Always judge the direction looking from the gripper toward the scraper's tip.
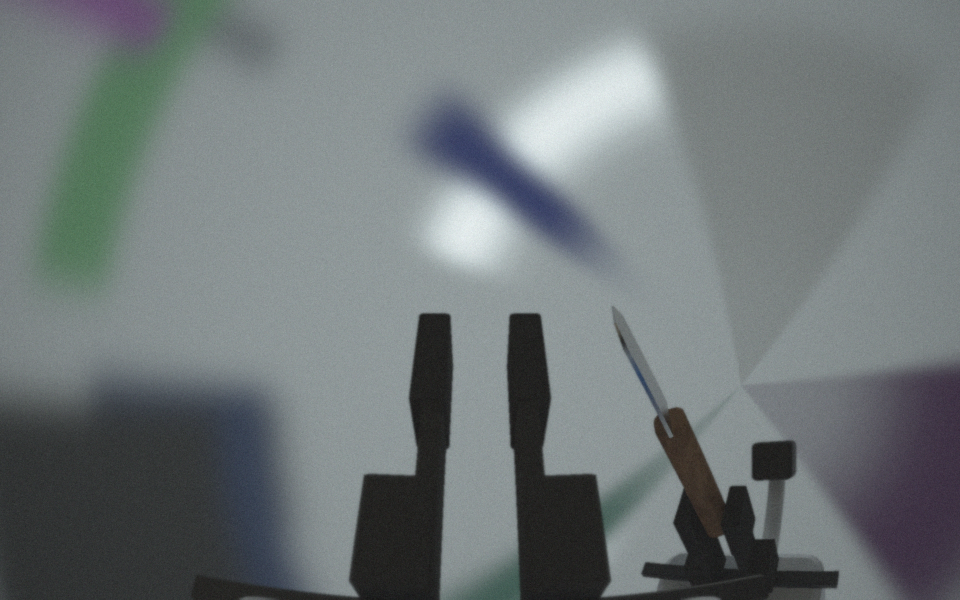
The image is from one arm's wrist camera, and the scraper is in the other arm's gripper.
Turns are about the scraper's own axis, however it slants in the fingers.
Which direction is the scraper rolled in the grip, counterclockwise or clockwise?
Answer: clockwise
